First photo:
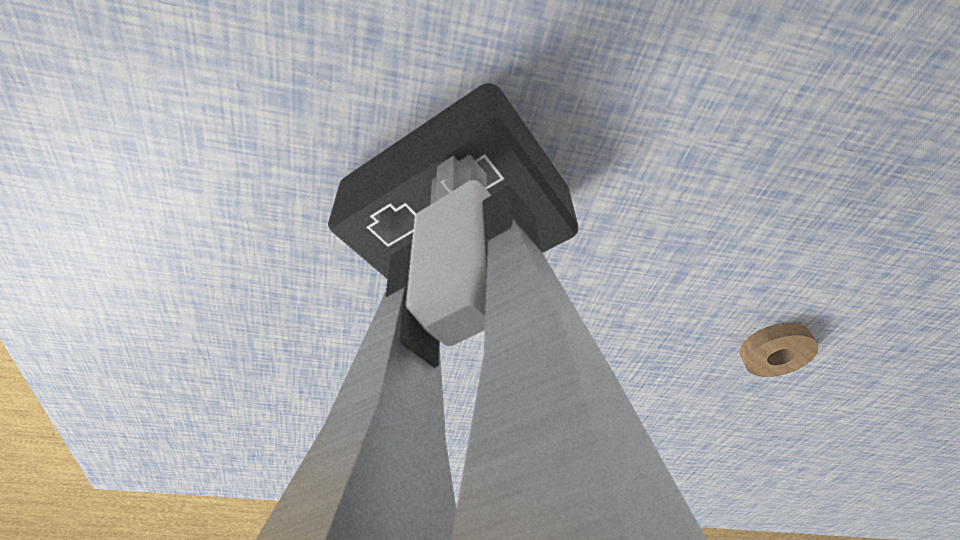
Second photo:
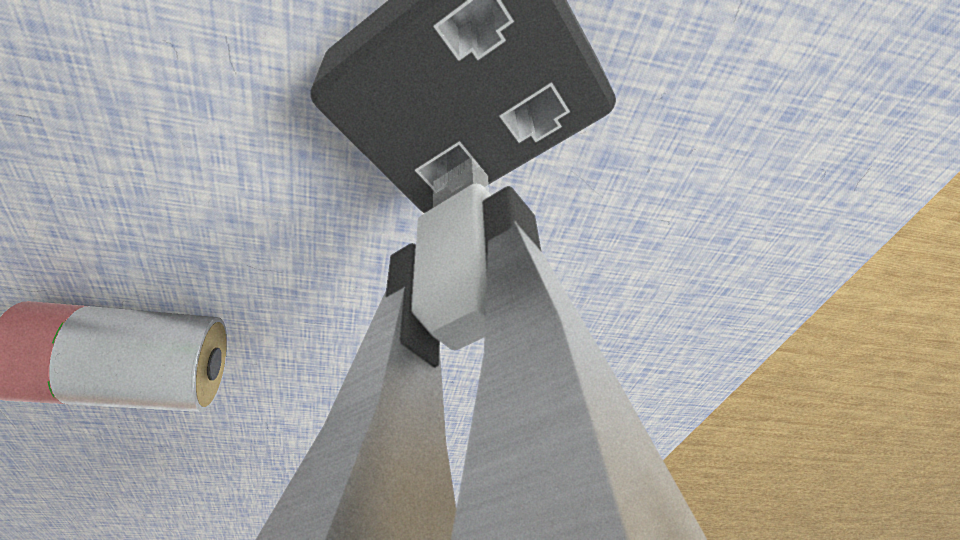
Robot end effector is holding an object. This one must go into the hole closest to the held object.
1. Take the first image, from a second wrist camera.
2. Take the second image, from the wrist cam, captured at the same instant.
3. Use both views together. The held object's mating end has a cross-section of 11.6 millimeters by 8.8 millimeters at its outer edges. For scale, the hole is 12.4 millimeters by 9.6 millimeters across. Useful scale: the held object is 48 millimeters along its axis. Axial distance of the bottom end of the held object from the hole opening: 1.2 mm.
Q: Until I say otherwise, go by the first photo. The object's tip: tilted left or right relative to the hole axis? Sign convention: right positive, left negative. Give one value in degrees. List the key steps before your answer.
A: Tip at (459, 176)
30 mm back along its center line: (459, 259)
If it were straight, that would be at (459, 259)
The difference has a component of 0.0 px left
At about 4.91 px/mm, that's 0.0 / 4.91 = 0.0 mm
Its back end leans asin(0.0 / 30) = 0° that way
So: 0

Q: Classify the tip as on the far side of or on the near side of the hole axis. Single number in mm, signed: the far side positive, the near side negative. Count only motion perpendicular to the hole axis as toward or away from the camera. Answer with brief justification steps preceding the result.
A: The first photo: tip at (459, 176), hole at (472, 180)
The second photo: tip at (460, 177), hole at (447, 168)
Let g be the gap along the axis, d the offset away from the first photo's camera, and s the offset to the right in the first photo
s ≈ -3.2 mm
In the first photo it looks -1.1 mm out along the axis: 0.56 g + 0.83 d + 0.02 s = -1.1
In the second photo it looks 2.3 mm out along the axis: 0.56 g - 0.83 d + 0.03 s = 2.3
Solving: g = 1.2 mm, d = -2.1 mm
So: -2.1

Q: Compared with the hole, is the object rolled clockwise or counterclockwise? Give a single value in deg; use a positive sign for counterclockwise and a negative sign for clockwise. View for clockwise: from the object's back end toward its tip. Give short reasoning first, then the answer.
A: Across its tip, its midline runs from (440, 187) to (478, 163)
Matched to the hole, that would run from (440, 187) to (478, 164)
So it's rolled about 1° counterclockwise
So: 1
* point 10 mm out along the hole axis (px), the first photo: (472, 204)
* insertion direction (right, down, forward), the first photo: [-0.03, -0.69, 0.72]
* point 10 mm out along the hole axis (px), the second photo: (447, 192)
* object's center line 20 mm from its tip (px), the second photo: (462, 230)
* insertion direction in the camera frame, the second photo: [-0.04, -0.71, 0.71]
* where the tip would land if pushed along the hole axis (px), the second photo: (460, 174)
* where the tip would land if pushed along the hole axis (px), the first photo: (459, 173)

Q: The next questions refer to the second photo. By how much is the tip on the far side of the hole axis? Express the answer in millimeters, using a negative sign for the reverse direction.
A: 2.0

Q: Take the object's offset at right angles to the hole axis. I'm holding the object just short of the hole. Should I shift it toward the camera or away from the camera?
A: I should shift it toward the camera.
